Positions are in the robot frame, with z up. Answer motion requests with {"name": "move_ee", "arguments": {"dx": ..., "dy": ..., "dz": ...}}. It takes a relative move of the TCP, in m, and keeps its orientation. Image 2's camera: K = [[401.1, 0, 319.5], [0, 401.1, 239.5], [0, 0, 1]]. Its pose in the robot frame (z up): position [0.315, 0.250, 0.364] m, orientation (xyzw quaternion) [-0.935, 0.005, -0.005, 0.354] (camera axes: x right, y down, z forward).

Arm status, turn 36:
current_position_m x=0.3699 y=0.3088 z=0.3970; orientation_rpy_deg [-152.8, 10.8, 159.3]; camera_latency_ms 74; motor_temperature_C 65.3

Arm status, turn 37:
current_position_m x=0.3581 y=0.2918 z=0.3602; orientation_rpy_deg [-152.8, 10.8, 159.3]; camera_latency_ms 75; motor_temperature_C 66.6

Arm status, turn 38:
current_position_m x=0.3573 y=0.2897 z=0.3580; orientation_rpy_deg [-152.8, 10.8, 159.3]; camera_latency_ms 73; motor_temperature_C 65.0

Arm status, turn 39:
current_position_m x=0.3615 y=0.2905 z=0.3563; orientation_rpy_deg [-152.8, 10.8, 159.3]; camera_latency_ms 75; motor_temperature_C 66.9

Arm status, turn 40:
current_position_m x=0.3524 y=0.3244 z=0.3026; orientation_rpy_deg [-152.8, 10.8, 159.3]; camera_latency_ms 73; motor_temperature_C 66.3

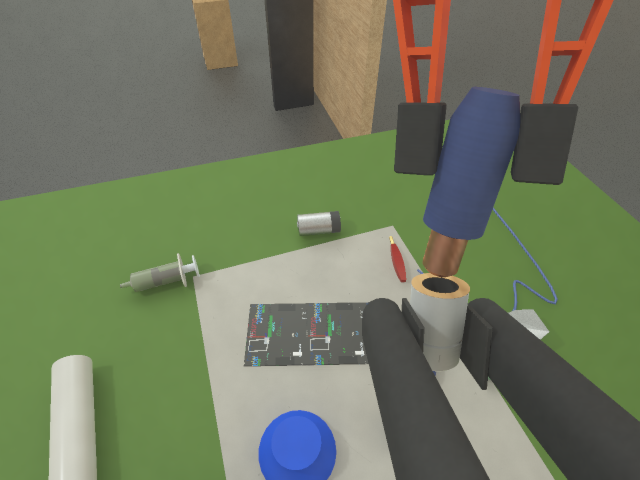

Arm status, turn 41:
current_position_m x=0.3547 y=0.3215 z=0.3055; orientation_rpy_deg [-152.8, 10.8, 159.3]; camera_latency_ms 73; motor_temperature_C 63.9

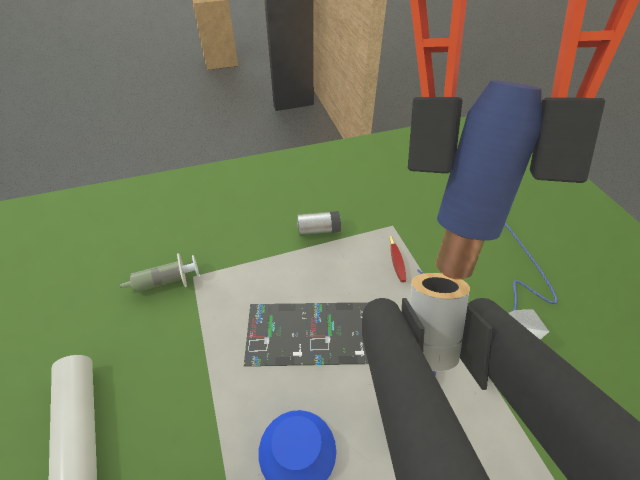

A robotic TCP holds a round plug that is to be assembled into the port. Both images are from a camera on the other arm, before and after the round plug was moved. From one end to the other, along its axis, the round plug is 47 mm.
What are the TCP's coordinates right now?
x=0.3547 y=0.3215 z=0.3055
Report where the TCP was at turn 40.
x=0.3524 y=0.3244 z=0.3026
